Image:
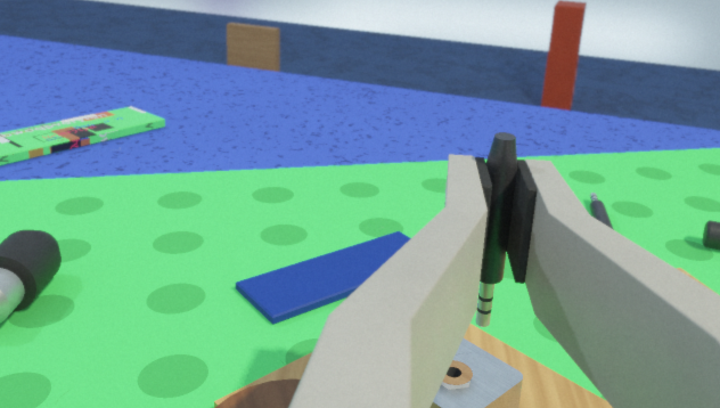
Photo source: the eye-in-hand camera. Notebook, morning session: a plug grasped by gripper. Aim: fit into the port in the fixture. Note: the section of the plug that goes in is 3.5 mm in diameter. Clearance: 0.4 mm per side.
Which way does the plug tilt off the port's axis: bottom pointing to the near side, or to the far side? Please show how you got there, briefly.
If it were straight, the plug would be seen about 57° from end-on
It's seen about 53° from end-on
Its rear end leans 57 - 53 = 4° to the near side, so its bottom points to the far side
Answer: Far side
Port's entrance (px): (453, 372)
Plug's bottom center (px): (482, 324)
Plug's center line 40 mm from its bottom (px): (500, 176)
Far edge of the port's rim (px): (454, 367)
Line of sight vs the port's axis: 53°
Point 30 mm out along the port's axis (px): (463, 266)
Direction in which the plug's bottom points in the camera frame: [-0.05, 0.92, 0.38]
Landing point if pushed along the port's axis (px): (476, 374)
